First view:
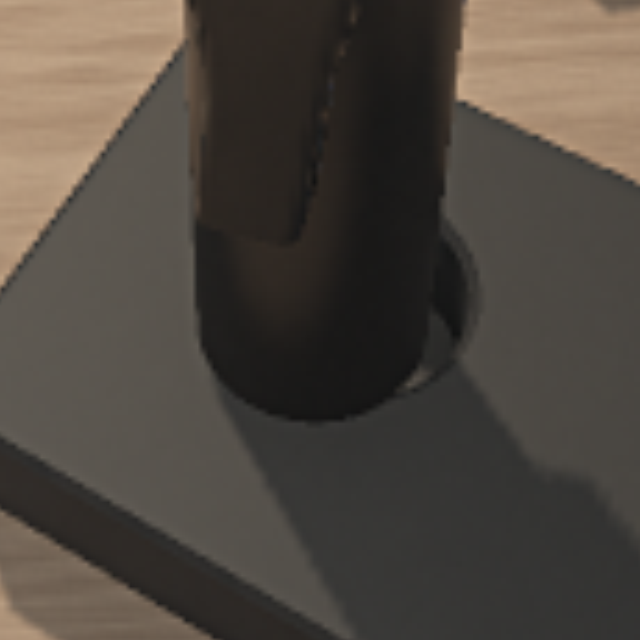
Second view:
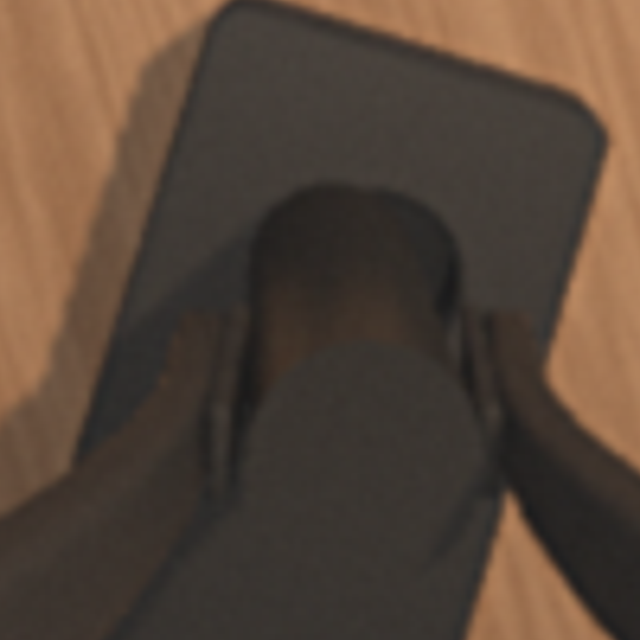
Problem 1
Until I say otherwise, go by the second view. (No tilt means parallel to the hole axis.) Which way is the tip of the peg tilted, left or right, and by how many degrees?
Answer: Left, 3.6 degrees

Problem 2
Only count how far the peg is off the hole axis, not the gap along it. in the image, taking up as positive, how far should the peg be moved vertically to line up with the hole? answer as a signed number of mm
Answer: -2.8 mm

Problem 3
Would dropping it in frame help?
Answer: Yes

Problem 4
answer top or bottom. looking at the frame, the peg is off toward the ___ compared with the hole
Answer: top

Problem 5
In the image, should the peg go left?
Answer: No

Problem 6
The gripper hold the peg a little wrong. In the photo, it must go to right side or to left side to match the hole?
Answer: Right side

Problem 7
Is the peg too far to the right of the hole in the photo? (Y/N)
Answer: N
